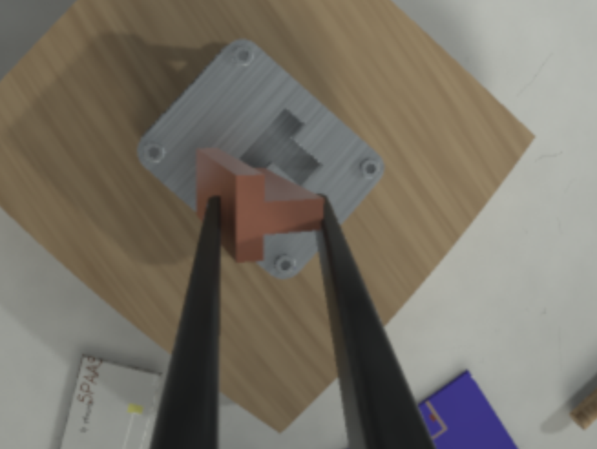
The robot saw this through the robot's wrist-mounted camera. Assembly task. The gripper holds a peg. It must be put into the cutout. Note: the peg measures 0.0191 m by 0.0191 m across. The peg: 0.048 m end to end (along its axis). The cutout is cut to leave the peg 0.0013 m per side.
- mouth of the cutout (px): (288, 155)
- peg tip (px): (230, 181)
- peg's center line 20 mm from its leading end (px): (248, 194)
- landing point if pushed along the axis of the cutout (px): (223, 171)
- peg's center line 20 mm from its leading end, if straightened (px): (238, 191)
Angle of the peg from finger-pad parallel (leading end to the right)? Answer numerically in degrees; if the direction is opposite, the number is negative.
-12
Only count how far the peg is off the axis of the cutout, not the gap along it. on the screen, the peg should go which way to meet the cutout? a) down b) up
b
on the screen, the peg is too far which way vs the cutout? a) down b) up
a
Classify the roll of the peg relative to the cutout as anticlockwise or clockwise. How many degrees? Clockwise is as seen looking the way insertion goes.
42° anticlockwise
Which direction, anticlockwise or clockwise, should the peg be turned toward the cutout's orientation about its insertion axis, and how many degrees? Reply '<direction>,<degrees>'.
clockwise,42
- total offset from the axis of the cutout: 20.9 mm
